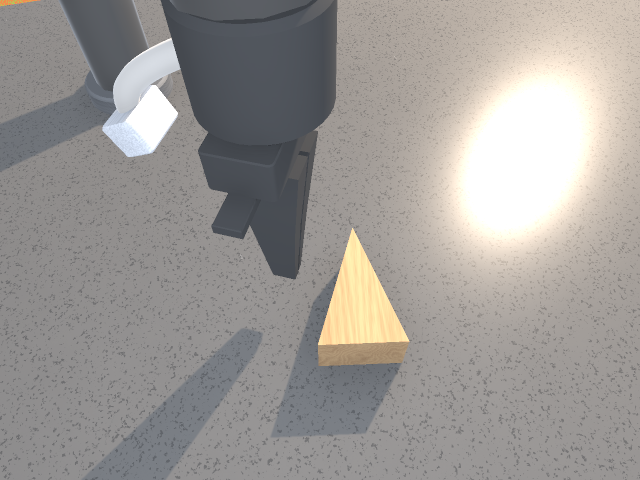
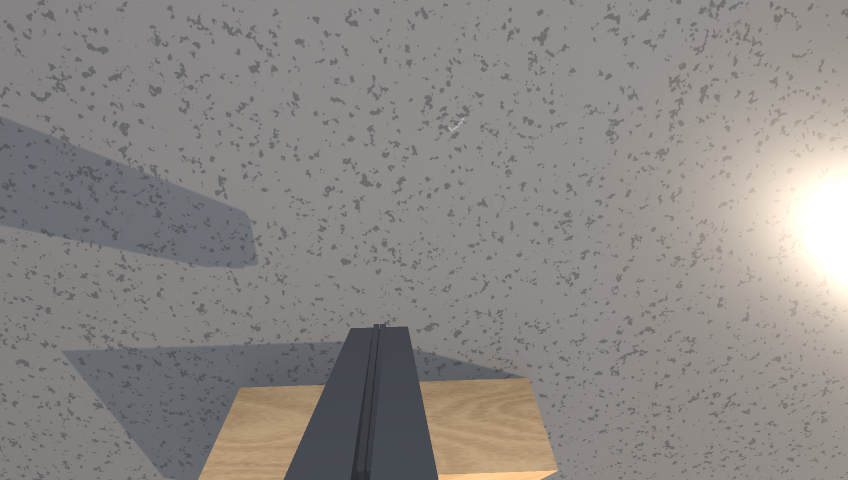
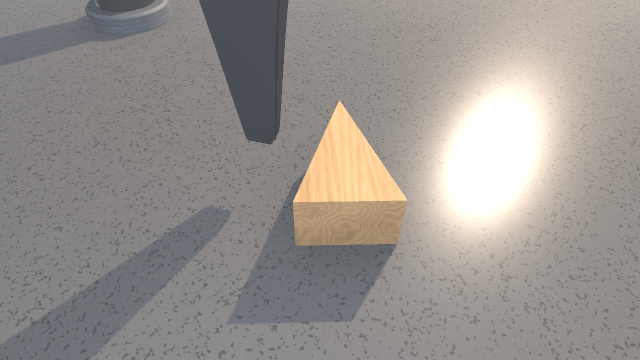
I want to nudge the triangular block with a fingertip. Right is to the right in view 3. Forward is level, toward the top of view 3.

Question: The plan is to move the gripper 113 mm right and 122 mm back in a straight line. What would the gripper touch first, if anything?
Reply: The triangular block
